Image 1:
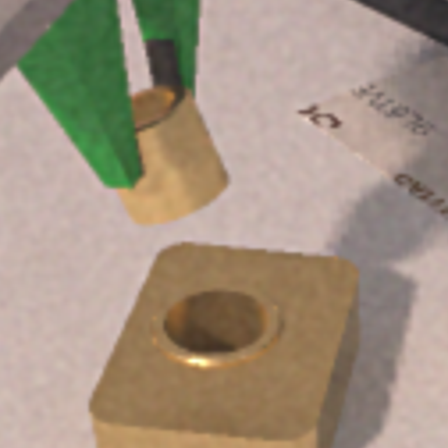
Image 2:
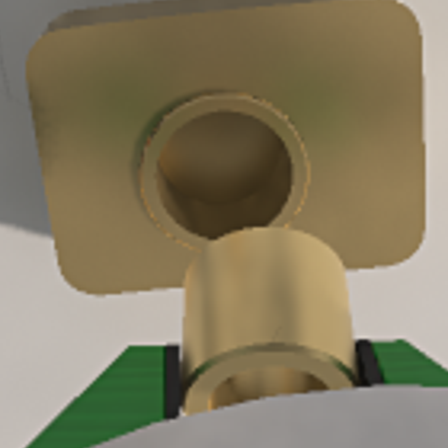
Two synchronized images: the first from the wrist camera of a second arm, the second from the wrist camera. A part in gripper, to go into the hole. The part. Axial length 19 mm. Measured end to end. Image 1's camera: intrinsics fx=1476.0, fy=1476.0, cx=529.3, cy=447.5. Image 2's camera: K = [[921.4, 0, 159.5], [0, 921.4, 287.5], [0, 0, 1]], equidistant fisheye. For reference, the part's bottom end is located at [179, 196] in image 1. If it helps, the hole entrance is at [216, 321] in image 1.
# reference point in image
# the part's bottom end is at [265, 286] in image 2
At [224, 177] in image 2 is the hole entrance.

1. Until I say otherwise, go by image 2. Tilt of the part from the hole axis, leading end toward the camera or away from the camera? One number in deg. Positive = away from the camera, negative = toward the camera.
-19
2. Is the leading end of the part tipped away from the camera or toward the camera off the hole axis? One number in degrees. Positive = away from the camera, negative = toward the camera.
-19
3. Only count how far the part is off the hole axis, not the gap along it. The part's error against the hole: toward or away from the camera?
Away
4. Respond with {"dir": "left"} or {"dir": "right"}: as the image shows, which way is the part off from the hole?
{"dir": "right"}
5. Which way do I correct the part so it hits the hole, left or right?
left
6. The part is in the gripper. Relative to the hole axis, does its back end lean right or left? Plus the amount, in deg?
left, 6 degrees
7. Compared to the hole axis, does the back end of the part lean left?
yes
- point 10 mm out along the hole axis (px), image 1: [212, 283]
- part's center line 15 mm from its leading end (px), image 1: [146, 128]
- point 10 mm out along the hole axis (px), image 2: [228, 199]
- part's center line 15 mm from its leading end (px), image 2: [269, 379]
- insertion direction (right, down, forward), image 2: [0.01, -0.44, 0.90]
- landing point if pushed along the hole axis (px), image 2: [246, 196]
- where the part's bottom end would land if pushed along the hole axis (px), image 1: [195, 328]
